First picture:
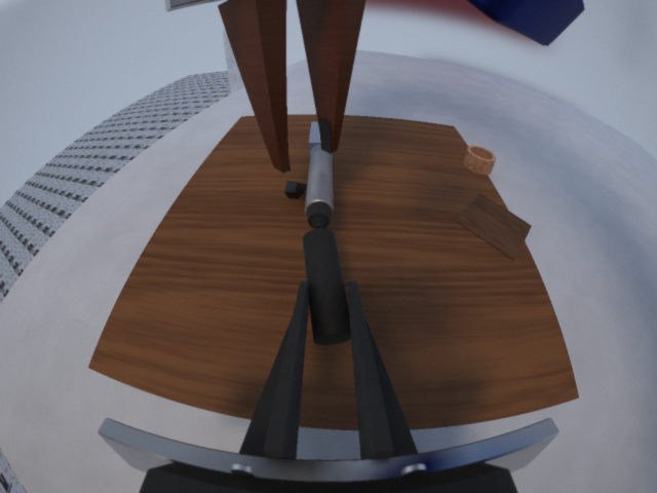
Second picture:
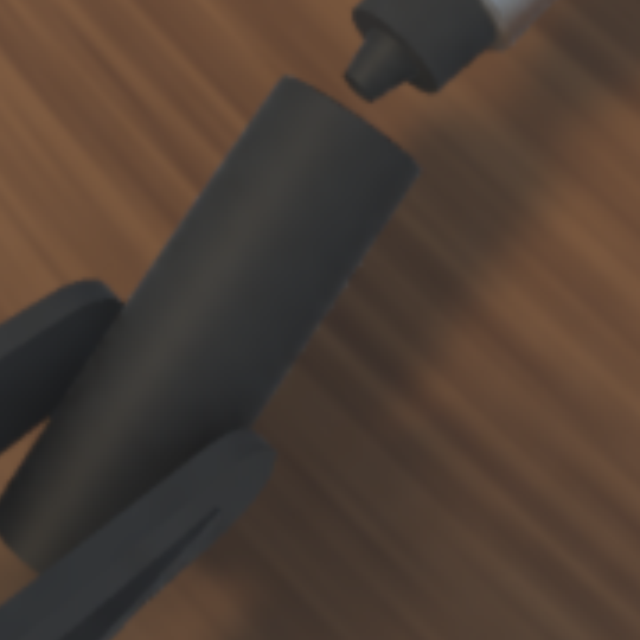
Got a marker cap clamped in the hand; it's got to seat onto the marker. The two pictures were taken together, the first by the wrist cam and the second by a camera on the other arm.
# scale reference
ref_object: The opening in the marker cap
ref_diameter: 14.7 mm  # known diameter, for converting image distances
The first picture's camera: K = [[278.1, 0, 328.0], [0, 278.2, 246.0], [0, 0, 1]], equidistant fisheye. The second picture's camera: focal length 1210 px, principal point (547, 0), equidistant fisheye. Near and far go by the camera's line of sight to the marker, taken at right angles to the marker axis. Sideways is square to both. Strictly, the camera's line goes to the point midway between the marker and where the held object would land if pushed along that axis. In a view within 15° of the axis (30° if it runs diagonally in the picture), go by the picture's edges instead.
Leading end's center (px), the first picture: (318, 238)
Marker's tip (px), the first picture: (318, 228)
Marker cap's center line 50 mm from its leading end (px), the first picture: (331, 327)
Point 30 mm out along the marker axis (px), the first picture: (316, 274)
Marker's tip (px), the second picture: (357, 88)
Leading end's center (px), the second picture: (351, 123)
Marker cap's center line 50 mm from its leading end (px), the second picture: (88, 516)
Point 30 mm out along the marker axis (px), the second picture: (146, 303)
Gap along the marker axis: 1.9 mm
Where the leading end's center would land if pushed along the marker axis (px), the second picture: (364, 110)
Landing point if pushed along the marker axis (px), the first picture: (318, 235)
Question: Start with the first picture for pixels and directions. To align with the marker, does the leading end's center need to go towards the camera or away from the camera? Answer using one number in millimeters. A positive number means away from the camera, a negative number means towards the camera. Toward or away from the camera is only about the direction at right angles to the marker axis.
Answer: -5.4
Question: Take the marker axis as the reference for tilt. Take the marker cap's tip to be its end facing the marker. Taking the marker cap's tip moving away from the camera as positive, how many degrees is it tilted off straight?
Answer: -7°
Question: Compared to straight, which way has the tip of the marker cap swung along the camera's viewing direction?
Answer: Toward the camera
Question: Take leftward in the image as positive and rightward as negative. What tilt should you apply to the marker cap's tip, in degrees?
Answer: -8°
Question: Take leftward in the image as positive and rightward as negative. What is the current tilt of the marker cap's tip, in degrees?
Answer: 8°
